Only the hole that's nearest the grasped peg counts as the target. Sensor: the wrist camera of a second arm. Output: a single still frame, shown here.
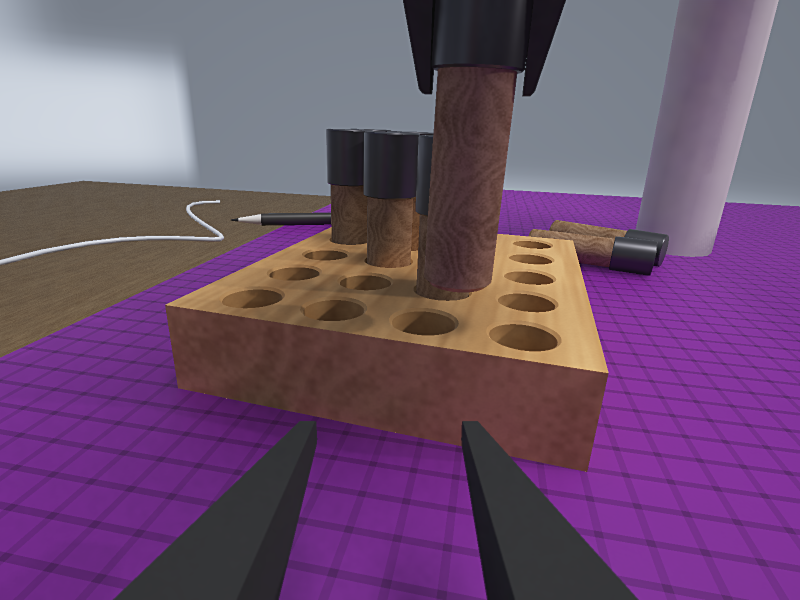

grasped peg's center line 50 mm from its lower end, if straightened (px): [472, 85]
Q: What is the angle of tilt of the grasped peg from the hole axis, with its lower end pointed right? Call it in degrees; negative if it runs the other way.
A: -1
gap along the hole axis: 14.1 mm
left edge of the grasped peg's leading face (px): [428, 280]
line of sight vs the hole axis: 67°
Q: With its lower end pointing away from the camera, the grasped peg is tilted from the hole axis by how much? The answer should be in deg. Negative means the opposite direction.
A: 1
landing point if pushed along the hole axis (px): [453, 328]
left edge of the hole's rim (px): [392, 318]
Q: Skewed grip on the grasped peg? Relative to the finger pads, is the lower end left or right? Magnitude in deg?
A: left, 1°
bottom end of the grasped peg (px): [457, 282]
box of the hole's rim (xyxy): [392, 308, 455, 334]
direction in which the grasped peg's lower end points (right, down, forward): [-0.04, 0.93, 0.37]
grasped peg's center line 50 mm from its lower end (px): [475, 85]
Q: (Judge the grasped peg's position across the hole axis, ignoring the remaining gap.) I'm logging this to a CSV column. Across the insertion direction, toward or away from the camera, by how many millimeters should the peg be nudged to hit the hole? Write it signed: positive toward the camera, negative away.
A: -4.2
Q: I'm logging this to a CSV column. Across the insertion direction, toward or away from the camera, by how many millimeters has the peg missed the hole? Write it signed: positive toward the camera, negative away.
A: 4.2
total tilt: 1°
